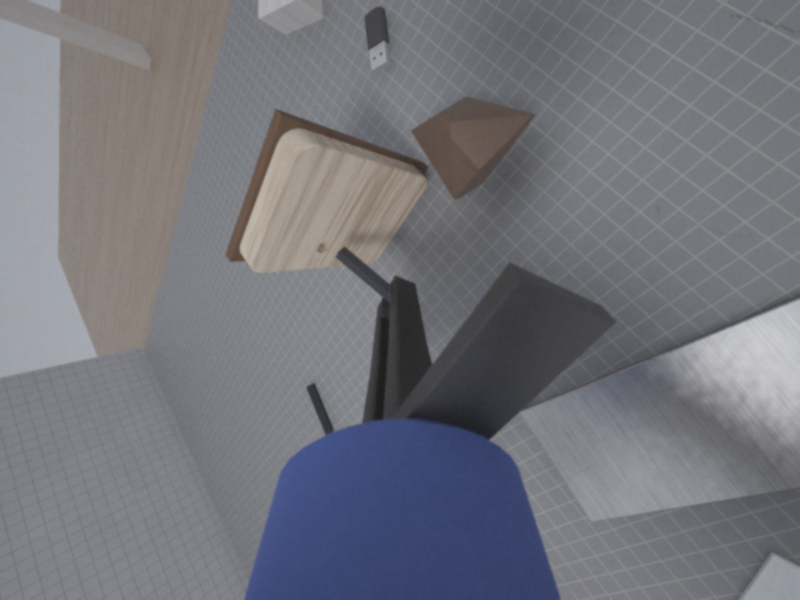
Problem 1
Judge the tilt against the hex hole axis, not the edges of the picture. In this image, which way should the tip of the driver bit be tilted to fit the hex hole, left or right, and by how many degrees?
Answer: Right, 10 degrees
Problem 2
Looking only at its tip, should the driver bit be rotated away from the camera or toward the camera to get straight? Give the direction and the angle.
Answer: Away from the camera, 13°
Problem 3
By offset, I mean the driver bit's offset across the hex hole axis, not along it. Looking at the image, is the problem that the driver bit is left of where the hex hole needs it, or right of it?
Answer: It's right of it.
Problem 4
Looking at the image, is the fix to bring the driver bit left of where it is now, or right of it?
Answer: The fix is to bring it left.
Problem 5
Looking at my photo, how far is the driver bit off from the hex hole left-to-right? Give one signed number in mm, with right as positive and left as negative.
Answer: +5.0 mm
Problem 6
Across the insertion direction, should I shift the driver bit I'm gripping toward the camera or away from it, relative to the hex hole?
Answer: I should shift it away from the camera.
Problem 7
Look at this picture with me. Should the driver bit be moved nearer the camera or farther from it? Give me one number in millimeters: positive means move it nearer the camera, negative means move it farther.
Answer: -2.3 mm
